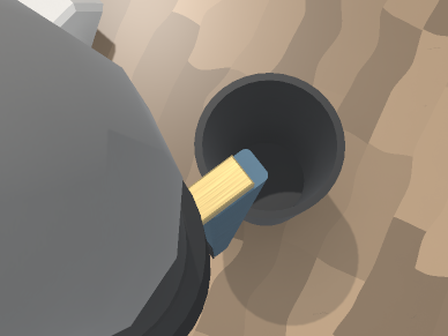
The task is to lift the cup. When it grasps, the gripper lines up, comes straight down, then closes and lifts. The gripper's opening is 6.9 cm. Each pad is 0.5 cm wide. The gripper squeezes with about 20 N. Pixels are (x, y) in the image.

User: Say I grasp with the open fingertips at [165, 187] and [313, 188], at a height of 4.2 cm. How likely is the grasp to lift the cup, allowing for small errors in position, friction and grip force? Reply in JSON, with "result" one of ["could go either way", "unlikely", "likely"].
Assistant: {"result": "unlikely"}
